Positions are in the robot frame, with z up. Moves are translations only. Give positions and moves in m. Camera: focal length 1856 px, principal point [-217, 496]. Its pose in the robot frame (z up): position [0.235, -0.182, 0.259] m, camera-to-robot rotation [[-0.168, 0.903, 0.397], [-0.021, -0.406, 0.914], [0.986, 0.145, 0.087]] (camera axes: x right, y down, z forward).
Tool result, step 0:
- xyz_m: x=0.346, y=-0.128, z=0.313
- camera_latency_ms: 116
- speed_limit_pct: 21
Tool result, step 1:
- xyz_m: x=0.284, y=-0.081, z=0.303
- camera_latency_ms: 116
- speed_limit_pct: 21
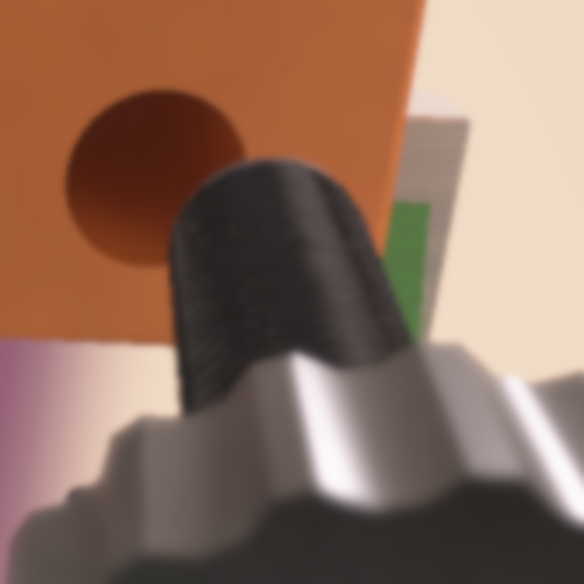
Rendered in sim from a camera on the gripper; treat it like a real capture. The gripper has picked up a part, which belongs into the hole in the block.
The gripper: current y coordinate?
-0.081 m

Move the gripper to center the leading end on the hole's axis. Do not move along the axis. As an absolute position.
x=0.285, y=-0.081, z=0.296

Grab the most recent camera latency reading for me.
116 ms
